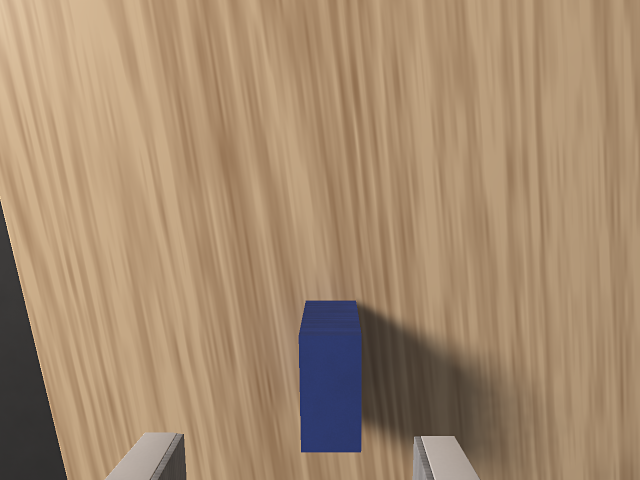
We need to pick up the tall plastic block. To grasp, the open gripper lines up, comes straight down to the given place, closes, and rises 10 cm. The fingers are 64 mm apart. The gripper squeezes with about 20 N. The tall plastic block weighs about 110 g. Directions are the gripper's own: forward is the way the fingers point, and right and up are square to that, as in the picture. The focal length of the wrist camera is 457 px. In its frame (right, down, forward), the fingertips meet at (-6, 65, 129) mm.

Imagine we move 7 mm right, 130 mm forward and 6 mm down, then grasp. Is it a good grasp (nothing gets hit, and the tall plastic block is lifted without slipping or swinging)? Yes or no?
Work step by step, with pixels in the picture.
Open fingertips: (271, 326) and (384, 327)
Their height above the table: 36 mm
Way in: clear.
The fingers overlap it by 25 mm from their tips.
Width at the pads: 31 mm
Once gripped, the pads press on it head-on.
Weight: about 110 g
Center of mass: (330, 369), 28 mm horizontally from the middle of where it's gripped
The pads can hold that.
Answer: Yes

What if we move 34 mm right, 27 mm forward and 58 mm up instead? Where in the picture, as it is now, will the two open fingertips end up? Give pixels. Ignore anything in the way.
(308, 250) and (511, 250)

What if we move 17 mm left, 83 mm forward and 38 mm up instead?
(202, 269) and (344, 270)

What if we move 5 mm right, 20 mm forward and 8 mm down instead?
(223, 450) and (417, 452)
